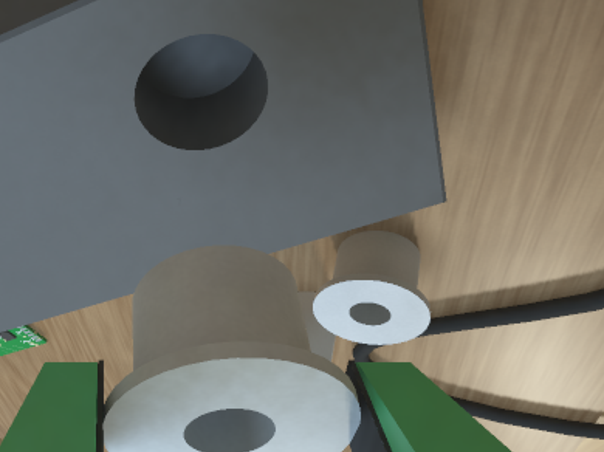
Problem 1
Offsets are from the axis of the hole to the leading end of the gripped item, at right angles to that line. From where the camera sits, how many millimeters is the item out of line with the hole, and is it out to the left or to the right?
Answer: 1.8 mm, to the left
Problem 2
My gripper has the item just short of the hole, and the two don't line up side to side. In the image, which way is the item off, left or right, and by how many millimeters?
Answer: Left, 1.8 mm
